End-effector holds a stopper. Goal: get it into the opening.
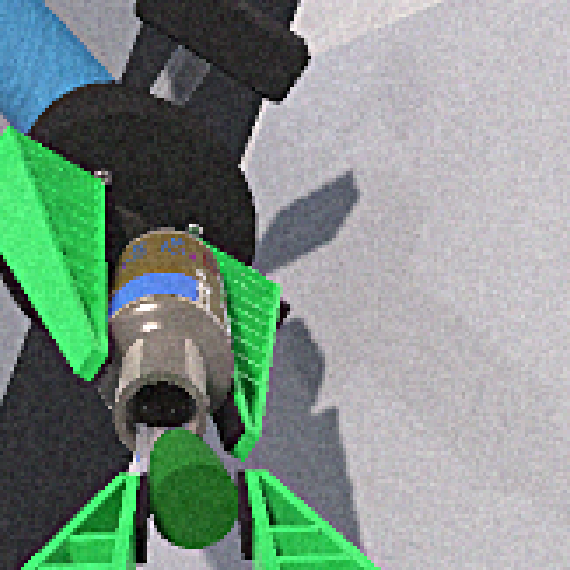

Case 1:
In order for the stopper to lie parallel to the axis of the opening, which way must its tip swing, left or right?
right
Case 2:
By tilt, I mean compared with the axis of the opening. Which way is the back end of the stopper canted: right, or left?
It's canted right.
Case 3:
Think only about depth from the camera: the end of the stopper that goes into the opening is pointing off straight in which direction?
Away from the camera
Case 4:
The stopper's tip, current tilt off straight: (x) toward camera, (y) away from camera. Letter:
y
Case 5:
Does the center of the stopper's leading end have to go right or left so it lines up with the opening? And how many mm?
left, 4 mm
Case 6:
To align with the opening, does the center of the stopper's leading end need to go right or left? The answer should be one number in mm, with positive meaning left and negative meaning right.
+4
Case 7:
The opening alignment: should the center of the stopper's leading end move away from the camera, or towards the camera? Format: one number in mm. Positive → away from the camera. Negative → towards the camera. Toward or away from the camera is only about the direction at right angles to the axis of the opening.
-3
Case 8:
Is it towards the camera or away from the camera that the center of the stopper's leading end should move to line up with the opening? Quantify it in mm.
towards, 3 mm
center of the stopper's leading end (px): (178, 455)
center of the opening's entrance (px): (161, 416)
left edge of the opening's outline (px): (123, 416)
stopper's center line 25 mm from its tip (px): (194, 504)
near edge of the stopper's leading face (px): (179, 428)
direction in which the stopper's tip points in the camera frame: [-0.17, -0.16, 0.97]
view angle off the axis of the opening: 20.8°
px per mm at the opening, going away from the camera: 4.8
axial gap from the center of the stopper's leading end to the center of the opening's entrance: 13 mm
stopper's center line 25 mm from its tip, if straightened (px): (178, 515)
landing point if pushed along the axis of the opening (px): (178, 430)
